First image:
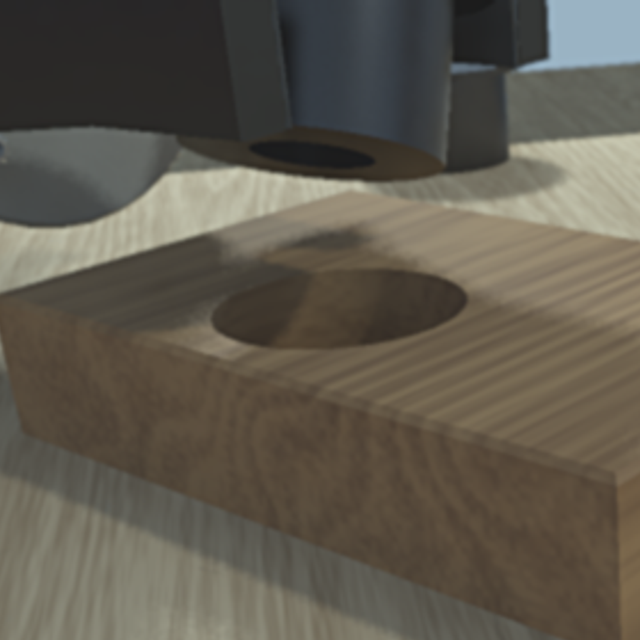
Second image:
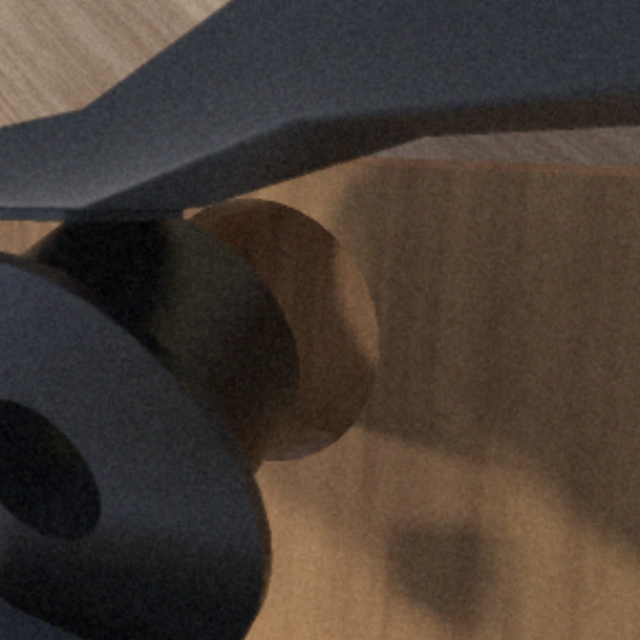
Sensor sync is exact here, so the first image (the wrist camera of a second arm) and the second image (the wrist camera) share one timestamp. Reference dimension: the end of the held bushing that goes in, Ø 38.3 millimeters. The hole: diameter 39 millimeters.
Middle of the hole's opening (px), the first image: [340, 306]
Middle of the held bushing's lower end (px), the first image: [312, 155]
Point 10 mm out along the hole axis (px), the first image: [332, 241]
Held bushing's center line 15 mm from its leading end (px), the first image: [318, 49]
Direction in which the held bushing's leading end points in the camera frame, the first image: [-0.07, 1.00, 0.07]
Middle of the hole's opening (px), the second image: [248, 327]
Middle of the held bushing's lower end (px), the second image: [152, 336]
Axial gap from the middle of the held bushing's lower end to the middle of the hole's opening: 22.9 mm
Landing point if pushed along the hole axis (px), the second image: [252, 320]
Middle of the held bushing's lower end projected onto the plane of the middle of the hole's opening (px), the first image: [332, 307]
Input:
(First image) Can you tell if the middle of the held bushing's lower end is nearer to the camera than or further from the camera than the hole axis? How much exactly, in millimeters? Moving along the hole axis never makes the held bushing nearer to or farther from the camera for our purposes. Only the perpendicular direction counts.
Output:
Nearer, 0.4 mm
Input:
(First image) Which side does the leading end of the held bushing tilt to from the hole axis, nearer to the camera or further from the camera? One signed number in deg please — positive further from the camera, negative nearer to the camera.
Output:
-23
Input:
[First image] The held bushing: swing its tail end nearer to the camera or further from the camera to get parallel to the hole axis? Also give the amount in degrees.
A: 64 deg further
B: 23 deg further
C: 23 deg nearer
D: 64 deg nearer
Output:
C
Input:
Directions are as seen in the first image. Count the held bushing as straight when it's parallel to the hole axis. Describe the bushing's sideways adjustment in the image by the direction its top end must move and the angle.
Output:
Left, 10°
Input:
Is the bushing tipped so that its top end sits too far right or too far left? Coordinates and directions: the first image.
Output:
right
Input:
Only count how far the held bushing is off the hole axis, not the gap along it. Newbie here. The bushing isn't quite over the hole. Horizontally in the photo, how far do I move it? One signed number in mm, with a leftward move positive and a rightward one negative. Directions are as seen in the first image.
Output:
-1.3 mm
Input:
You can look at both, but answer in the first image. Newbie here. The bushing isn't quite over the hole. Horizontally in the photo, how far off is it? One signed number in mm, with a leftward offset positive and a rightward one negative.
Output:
+1.3 mm
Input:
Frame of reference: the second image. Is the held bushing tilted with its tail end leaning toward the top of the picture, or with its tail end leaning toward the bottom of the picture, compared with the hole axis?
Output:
Down
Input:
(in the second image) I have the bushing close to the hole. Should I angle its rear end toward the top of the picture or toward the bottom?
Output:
Top
